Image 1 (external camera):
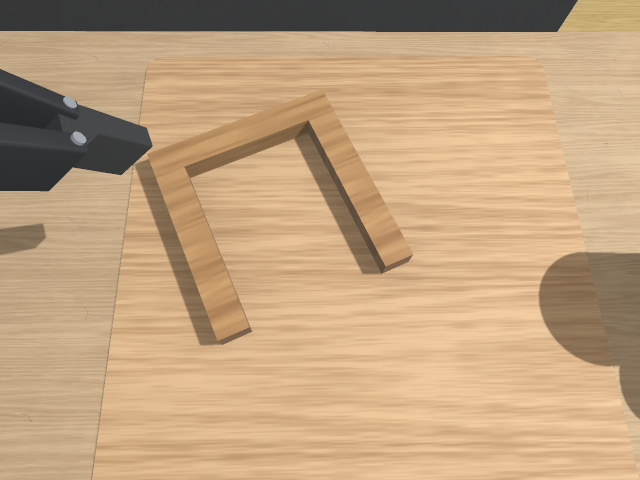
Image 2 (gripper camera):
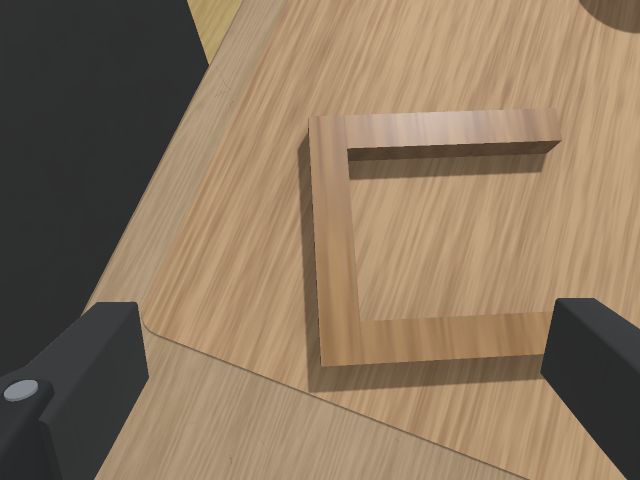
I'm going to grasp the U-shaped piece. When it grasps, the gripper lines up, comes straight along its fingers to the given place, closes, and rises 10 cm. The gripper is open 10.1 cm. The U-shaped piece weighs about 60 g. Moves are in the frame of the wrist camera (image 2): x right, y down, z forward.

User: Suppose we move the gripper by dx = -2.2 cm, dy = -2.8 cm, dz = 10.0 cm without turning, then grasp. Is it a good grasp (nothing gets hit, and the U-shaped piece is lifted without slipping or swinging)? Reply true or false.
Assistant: true

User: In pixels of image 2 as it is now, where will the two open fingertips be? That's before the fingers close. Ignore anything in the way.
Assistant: (183, 233) and (394, 232)

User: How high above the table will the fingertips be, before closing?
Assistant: 1.4 cm

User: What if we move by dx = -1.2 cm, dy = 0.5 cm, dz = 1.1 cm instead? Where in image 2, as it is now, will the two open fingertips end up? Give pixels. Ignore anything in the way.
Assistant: (114, 349) and (482, 345)

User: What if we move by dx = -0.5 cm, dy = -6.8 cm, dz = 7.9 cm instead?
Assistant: (207, 138) and (442, 138)

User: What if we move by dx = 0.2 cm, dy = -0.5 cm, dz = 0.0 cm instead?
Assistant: (150, 319) and (554, 315)

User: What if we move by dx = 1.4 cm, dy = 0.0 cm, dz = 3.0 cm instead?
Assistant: (226, 319) and (543, 316)
